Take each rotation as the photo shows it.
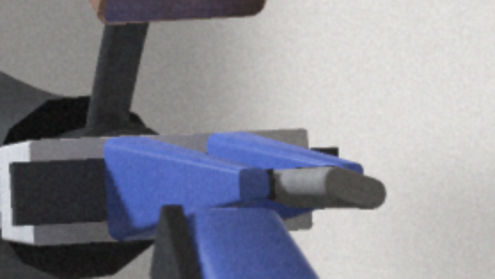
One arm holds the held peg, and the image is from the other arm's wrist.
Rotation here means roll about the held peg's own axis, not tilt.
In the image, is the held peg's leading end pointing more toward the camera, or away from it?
toward
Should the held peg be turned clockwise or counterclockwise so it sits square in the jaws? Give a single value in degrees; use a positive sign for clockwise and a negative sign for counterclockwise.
-20
